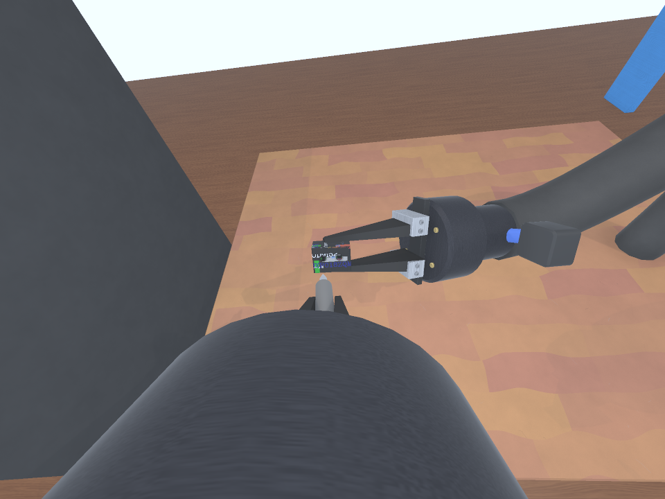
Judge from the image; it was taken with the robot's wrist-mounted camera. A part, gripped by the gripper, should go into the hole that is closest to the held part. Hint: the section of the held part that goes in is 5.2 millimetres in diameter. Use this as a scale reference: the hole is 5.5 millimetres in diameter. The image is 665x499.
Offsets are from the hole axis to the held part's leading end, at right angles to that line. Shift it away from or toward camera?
Toward
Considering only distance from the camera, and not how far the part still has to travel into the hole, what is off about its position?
It is too far from the camera
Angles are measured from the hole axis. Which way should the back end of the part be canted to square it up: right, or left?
It should be canted left.
